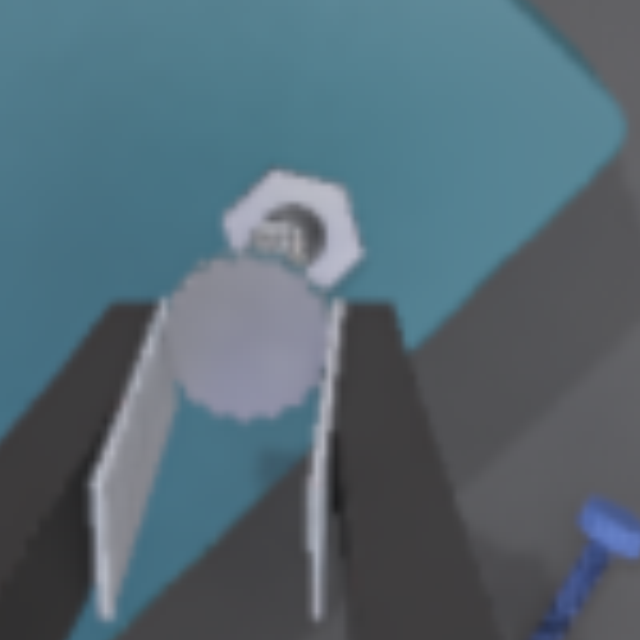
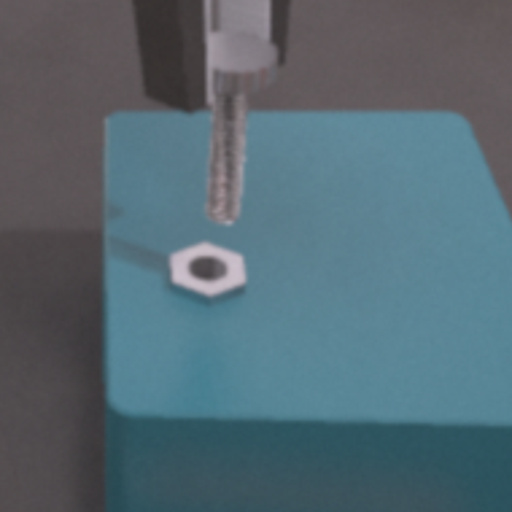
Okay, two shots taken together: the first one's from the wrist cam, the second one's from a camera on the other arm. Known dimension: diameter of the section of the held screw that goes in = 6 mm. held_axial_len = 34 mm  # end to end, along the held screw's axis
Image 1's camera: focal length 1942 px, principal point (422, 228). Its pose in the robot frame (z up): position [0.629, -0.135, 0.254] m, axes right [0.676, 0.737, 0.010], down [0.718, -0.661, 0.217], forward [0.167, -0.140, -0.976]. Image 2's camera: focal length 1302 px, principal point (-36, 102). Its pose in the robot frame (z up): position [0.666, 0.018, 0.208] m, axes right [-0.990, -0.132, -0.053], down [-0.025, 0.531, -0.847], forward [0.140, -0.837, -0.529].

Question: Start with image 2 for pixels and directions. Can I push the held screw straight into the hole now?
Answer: Not yet. Move the held screw 2.0 mm to the left. Then guide it straight in.
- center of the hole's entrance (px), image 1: (292, 237)
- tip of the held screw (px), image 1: (276, 247)
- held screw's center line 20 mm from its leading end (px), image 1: (260, 297)
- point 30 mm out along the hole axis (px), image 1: (274, 308)
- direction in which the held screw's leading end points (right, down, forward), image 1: [0.00, -0.22, 0.98]
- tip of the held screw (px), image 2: (222, 214)
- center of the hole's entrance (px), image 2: (207, 268)
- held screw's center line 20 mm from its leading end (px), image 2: (229, 121)
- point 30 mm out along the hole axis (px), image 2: (215, 134)
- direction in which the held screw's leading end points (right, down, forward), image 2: [0.05, 0.85, 0.52]
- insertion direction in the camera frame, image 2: [0.05, 0.85, 0.53]
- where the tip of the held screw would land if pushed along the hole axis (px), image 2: (218, 271)
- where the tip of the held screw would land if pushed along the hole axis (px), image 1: (284, 220)
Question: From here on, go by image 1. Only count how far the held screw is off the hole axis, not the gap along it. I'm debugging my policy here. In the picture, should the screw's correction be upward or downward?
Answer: Downward
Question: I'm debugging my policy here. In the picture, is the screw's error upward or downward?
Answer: Upward
